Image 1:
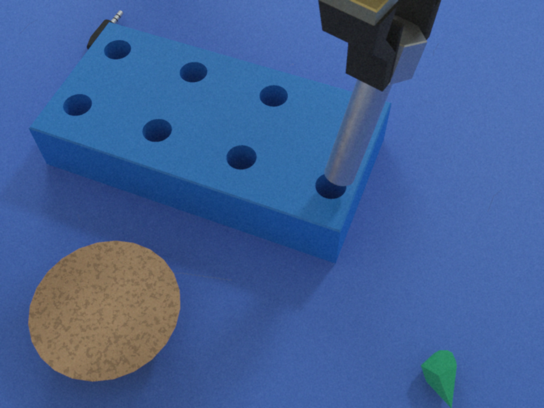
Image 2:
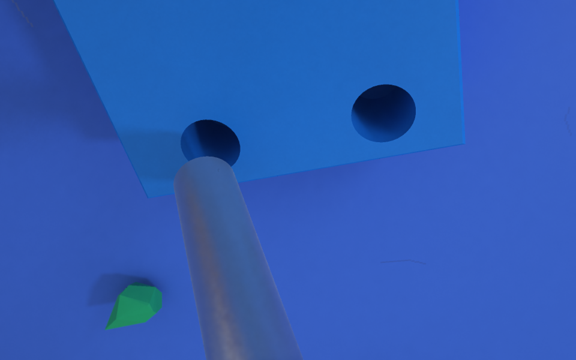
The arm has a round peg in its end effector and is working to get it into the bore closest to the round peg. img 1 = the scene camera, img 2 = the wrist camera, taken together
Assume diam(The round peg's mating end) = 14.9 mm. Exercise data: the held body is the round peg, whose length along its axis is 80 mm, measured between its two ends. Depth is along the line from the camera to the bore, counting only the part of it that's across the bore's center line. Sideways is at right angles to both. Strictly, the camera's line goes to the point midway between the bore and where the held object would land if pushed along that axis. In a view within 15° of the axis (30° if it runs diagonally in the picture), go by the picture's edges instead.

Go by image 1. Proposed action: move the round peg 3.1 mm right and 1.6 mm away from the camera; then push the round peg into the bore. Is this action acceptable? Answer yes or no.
No. That move goes the wrong way. Tilt the round peg's back end 11° left and 17° toward the camera, pivoting on its tip. Shift the round peg 3.1 mm left and 1.6 mm away from the camera. Then guide it straight in.
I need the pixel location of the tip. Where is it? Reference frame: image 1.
(338, 177)
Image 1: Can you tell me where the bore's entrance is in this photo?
(330, 185)
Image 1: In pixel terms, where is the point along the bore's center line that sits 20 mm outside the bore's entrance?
(333, 162)
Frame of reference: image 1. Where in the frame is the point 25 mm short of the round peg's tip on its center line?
(353, 136)
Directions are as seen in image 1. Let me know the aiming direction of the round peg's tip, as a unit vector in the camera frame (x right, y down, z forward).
[-0.22, 0.72, 0.66]
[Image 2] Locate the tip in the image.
(203, 179)
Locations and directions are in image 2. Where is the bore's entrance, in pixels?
(210, 146)
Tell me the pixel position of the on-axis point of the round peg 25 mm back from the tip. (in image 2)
(222, 247)
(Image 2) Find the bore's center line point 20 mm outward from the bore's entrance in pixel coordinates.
(193, 190)
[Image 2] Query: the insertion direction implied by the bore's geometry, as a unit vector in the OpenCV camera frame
[0.06, -0.55, 0.83]
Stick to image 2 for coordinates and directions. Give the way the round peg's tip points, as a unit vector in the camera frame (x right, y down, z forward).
[-0.29, -0.56, 0.78]
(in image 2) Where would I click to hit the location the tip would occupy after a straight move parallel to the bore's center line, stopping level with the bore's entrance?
(211, 158)
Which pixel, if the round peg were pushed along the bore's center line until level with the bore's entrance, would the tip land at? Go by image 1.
(336, 189)
